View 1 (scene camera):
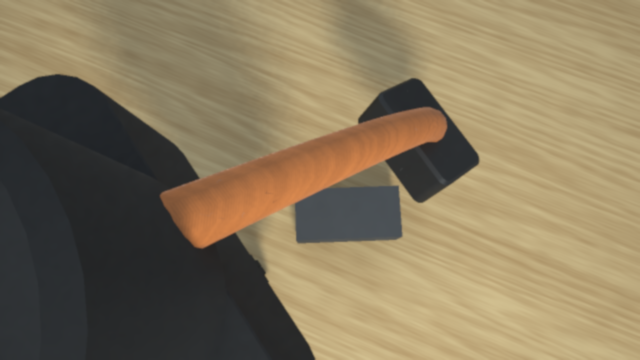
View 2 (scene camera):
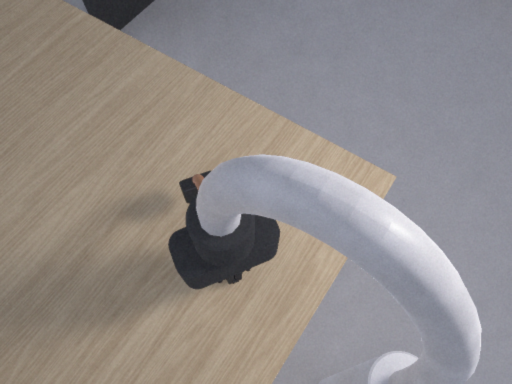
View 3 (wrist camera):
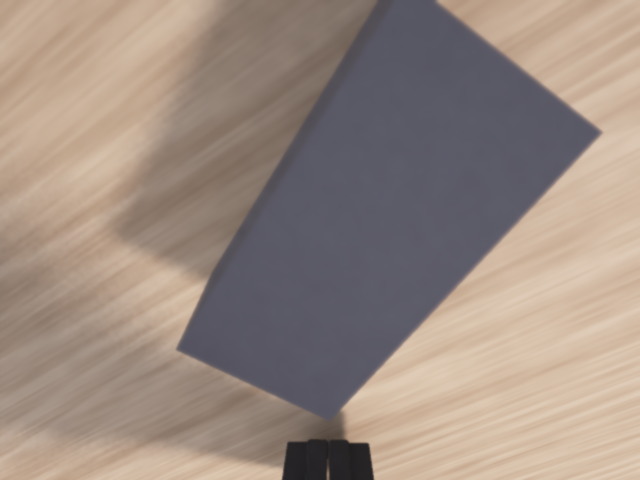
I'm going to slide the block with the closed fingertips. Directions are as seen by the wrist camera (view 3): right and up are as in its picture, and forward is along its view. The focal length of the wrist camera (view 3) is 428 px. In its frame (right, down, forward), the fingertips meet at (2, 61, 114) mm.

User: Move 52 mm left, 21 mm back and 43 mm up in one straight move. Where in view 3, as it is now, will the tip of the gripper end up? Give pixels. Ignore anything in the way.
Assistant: (91, 321)

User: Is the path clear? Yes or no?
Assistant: Yes
